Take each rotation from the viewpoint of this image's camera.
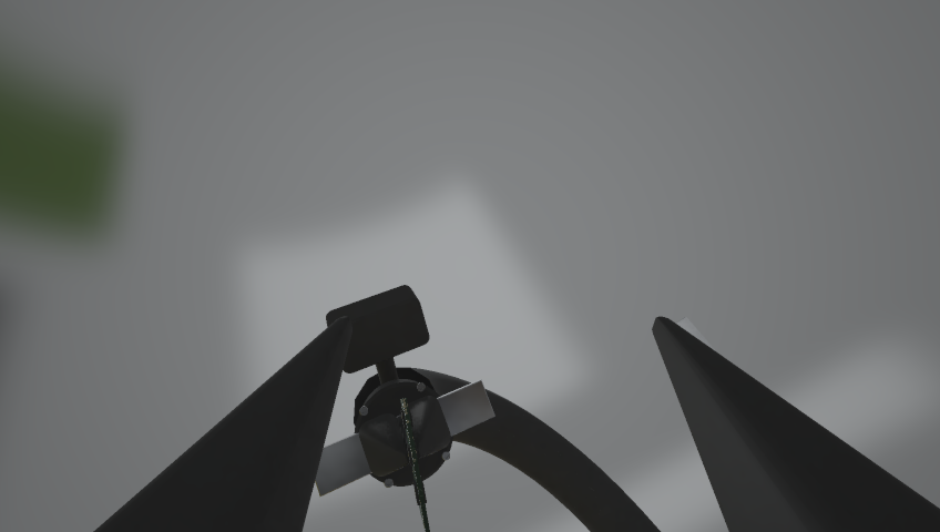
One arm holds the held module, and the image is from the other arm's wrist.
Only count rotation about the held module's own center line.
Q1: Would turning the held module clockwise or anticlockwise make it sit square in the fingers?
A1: anticlockwise
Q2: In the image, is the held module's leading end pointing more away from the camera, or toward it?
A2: toward
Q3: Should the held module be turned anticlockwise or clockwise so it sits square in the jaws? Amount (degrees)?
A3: anticlockwise, 9.9°
